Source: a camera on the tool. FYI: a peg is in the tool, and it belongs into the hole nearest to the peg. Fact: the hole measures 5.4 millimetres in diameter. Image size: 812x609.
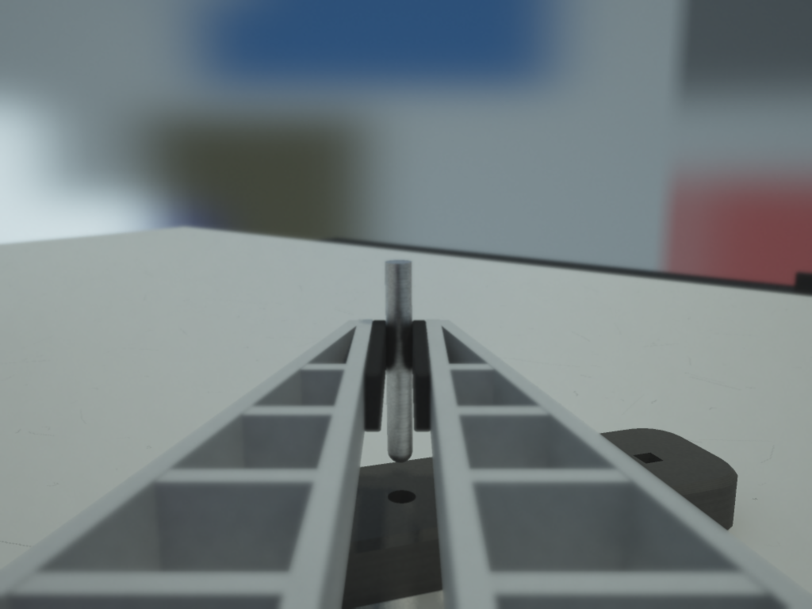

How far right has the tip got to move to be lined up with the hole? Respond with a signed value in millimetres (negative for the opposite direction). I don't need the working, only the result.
0
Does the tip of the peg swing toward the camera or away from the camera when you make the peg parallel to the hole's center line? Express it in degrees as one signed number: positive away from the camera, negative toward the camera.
0
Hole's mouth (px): [401, 496]
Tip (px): [400, 461]
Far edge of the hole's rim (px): [401, 490]
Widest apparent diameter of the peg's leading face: 12 px
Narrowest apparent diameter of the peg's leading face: 5 px
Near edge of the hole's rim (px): [401, 503]
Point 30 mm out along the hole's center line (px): [401, 342]
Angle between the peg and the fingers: 91 degrees
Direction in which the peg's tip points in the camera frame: [0.01, 0.98, 0.21]
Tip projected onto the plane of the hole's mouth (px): [400, 496]
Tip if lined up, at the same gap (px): [401, 461]
